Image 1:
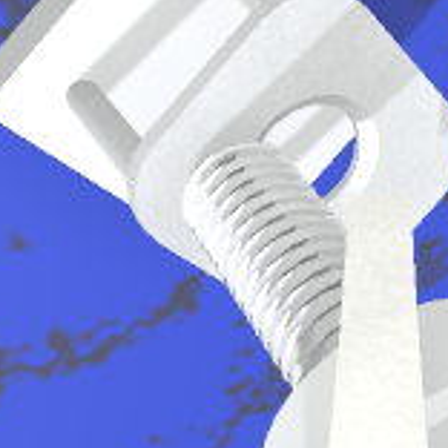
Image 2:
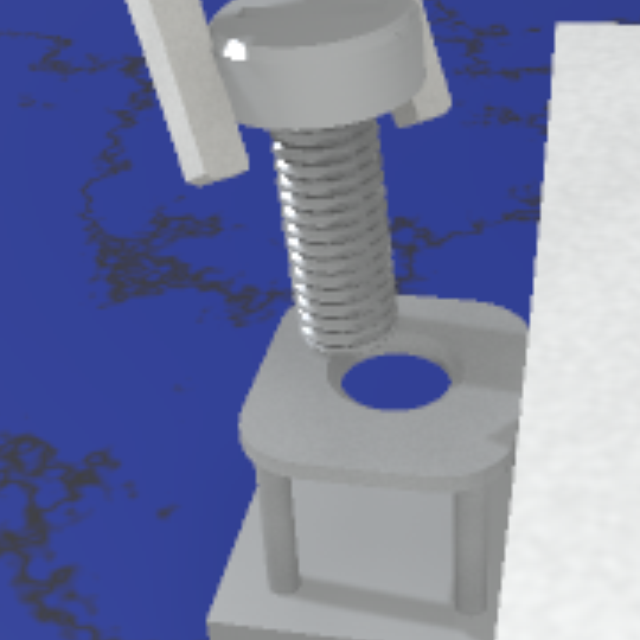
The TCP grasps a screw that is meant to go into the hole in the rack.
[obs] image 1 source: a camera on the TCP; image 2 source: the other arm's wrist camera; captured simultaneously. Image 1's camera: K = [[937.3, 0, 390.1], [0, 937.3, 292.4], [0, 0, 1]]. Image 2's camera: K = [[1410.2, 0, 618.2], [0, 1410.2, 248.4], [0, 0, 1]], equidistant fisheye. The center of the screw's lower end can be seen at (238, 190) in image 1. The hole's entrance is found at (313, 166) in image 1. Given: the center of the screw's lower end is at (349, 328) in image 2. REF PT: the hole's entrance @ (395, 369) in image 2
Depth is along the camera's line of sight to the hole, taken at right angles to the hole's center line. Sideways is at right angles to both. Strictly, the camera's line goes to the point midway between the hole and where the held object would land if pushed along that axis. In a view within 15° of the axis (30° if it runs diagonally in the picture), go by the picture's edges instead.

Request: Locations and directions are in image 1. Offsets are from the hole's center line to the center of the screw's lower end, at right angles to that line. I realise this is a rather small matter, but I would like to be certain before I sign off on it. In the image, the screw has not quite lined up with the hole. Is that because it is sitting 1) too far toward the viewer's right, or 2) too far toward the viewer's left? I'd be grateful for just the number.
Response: 2

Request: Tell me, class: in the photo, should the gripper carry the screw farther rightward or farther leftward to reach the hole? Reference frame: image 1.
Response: It should carry it farther rightward.

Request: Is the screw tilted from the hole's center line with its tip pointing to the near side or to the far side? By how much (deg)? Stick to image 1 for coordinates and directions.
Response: Near side, 1°

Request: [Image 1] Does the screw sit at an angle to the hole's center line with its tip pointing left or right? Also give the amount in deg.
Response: Right, 5°

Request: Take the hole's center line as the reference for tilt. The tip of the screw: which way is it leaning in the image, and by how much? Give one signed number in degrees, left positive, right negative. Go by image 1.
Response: -5°

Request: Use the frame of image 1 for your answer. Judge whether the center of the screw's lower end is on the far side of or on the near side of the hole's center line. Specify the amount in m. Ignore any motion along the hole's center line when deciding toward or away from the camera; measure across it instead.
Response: Near side, 0.007 m

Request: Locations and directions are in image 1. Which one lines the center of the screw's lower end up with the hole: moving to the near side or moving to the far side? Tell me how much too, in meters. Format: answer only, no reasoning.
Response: Far side, 0.007 m
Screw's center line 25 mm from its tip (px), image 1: (325, 313)
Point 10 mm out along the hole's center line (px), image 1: (351, 202)
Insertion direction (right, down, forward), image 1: [-0.54, -0.55, 0.63]
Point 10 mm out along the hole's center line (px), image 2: (394, 313)
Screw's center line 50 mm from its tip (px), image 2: (312, 26)
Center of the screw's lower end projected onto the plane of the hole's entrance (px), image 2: (350, 335)
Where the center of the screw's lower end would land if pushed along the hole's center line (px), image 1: (233, 185)

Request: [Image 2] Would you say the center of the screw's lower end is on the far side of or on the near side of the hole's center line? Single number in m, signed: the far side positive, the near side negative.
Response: +0.010

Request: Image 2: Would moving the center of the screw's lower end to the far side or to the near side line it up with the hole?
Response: Near side
